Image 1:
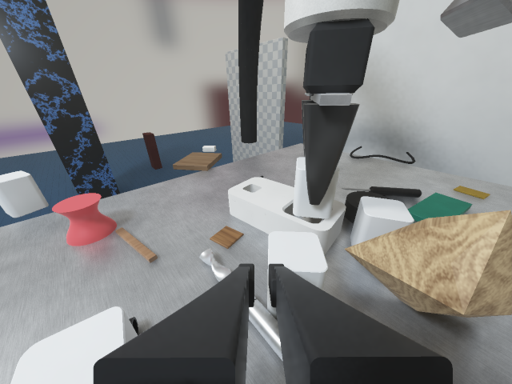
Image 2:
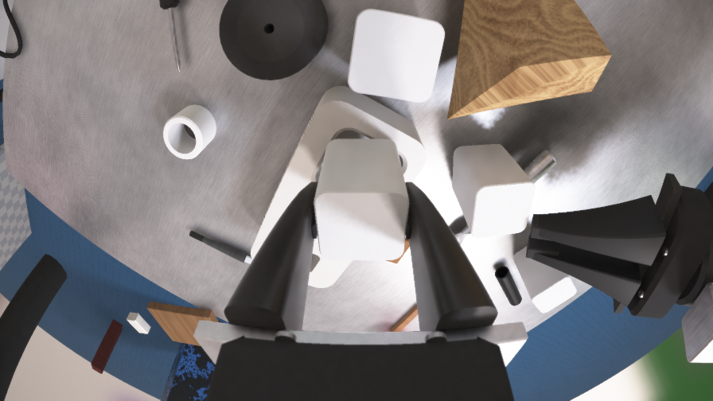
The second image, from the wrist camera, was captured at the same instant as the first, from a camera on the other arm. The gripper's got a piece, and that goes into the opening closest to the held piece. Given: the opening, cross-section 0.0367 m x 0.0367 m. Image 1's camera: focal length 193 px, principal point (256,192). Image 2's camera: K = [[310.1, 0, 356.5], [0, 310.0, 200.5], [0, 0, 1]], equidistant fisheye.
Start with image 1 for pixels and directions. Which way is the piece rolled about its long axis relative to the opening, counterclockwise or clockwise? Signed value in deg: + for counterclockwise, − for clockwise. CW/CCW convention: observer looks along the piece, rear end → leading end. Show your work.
Across its leading end, its midline runs from (293,206) to (328,209)
Matched to the opening, that would run from (295,202) to (326,213)
So it's rolled about 29° counterclockwise
Final answer: 29

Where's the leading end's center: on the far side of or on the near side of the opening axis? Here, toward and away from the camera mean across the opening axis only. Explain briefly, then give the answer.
Image 1: leading end at (310,208), opening at (307,208)
Image 2: leading end at (361,169), opening at (358,172)
Let g be the gap along the axis, d the offset away from image 1's camera, and s the offset to the right in image 1
s ≈ 2.9 mm
In image 1 it looks 0.7 mm out along the axis: 0.85 g + 0.52 d = 0.7
In image 2 it looks 1.6 mm across the axis (right is positive): -1.0 d + 0.09 s = 1.6
Solving: g = 1.6 mm, d = -1.3 mm
Final answer: Near side

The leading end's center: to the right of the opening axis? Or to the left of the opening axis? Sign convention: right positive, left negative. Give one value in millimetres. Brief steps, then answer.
Leading end at (310,208), opening at (307,208)
Gap along the axis ≈ 1.6 mm
Pushed straight in, it lands at (310,209)
Its miss has a component of 3.0 px right
Scale that way ≈ 1.05 px/mm
Offset = 3.0 / 1.05 = 2.9 mm
Final answer: 2.9

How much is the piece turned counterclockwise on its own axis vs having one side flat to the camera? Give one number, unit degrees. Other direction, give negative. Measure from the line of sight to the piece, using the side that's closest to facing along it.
7
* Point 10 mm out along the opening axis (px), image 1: (308,199)
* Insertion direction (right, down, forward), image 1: [0.02, 0.89, 0.46]
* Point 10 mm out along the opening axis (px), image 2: (358,183)
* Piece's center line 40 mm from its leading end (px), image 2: (361,219)
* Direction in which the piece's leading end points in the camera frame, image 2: [0.01, -0.57, 0.82]
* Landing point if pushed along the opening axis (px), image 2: (361,168)

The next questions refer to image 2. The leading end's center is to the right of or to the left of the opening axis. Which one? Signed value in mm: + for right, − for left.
1.6

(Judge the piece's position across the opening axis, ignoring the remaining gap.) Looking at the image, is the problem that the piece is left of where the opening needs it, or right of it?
It's right of it.
